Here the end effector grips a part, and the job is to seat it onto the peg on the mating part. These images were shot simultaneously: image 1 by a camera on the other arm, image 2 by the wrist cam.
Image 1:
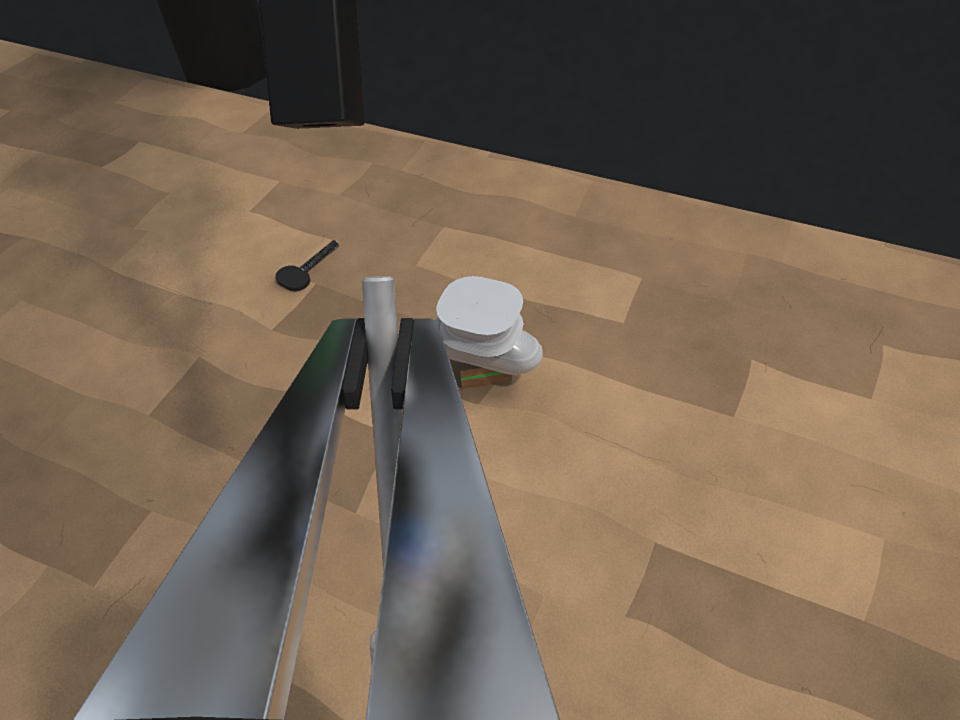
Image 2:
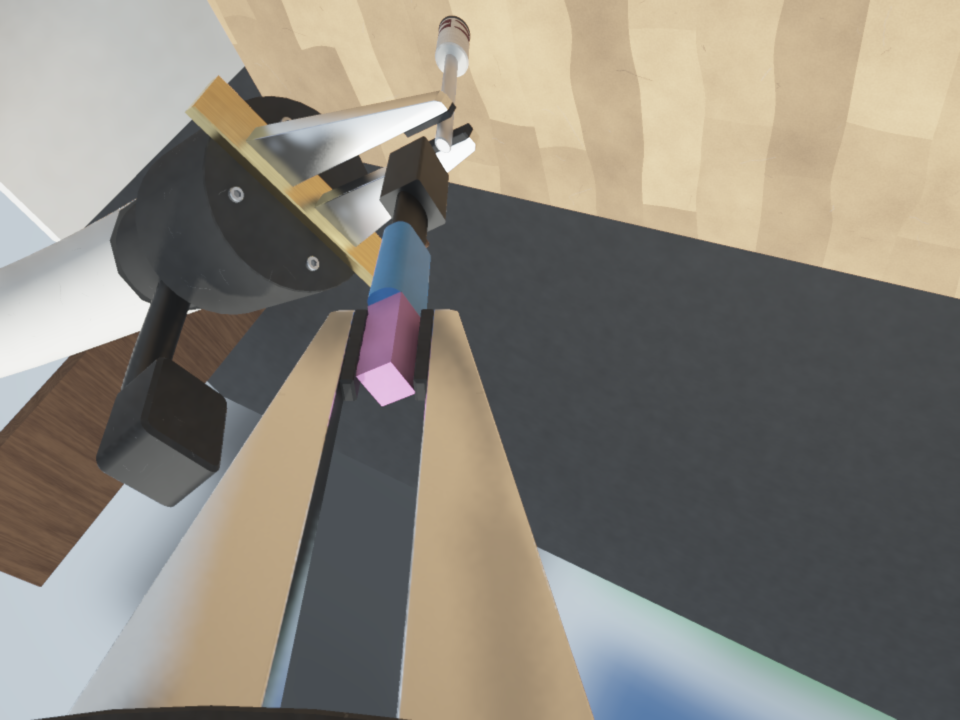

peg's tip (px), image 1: (377, 277)
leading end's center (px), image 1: (319, 125)
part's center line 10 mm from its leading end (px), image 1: (313, 55)
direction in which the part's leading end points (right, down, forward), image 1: [0.03, 0.97, 0.24]
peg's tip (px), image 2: (443, 145)
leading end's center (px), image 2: (419, 165)
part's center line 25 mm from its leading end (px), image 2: (411, 219)
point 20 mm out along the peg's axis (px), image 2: (439, 181)
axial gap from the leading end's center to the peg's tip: 24 mm
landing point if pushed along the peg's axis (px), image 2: (425, 123)
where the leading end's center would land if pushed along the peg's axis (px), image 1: (332, 278)
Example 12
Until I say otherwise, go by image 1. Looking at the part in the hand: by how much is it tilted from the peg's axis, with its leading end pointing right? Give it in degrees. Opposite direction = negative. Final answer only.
0
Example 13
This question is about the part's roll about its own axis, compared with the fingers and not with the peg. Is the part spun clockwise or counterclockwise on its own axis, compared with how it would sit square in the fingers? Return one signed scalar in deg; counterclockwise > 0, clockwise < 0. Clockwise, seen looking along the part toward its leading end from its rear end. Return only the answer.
+27
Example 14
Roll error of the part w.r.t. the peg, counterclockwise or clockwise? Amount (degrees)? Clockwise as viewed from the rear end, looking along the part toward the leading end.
13° clockwise
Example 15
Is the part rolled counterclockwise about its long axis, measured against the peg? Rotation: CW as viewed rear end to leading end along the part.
no
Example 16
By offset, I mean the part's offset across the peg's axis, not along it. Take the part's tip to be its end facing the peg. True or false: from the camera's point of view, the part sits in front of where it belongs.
False
